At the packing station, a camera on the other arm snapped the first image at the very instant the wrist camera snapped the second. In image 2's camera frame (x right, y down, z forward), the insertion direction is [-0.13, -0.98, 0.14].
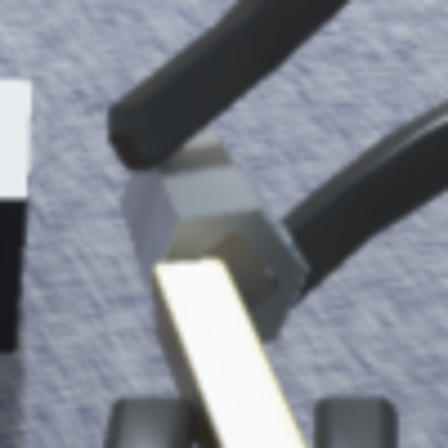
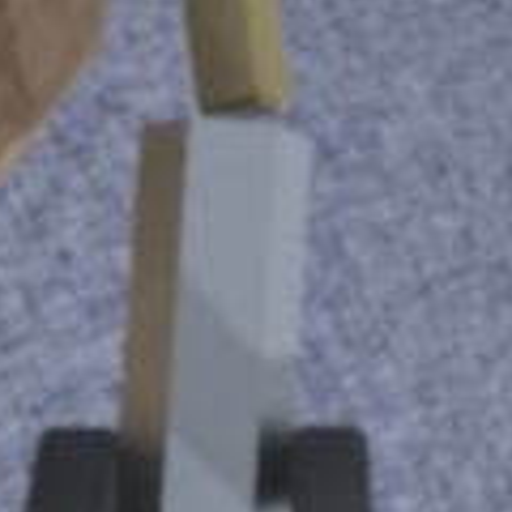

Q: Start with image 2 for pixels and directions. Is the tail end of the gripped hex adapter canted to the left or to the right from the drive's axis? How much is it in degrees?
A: left, 11.0°

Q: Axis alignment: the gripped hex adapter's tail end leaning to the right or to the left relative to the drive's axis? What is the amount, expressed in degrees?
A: left, 11.0°

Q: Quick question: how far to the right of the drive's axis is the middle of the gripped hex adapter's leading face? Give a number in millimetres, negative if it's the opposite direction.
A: -2

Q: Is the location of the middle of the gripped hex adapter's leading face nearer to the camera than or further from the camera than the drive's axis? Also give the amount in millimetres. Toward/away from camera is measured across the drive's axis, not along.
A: nearer, 4 mm

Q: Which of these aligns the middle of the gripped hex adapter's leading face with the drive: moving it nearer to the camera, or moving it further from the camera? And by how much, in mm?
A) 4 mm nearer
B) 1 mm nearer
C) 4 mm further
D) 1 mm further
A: C

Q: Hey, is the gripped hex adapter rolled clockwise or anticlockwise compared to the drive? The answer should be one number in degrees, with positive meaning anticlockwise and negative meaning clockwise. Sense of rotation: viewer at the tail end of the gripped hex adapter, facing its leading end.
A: -34.5
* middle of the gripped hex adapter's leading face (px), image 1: (228,281)
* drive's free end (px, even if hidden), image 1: (188,295)
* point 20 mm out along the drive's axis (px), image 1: (153,209)
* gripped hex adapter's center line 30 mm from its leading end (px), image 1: (195,210)
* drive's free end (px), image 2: (245,113)
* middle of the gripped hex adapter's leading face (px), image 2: (226,130)
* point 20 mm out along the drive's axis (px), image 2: (275,344)
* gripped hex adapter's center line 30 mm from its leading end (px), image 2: (201,489)
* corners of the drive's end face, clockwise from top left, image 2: (202,115), (258,102), (287,111), (233,123)
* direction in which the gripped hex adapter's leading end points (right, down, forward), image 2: [0.06, -0.99, 0.12]
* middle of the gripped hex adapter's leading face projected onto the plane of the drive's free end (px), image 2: (223,107)
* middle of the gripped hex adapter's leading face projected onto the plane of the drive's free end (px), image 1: (232,290)

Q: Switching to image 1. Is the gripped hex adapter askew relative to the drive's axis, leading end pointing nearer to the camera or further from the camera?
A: nearer

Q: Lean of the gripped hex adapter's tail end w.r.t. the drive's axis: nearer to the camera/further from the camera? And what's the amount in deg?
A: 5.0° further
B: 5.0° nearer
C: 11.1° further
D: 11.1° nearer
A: C
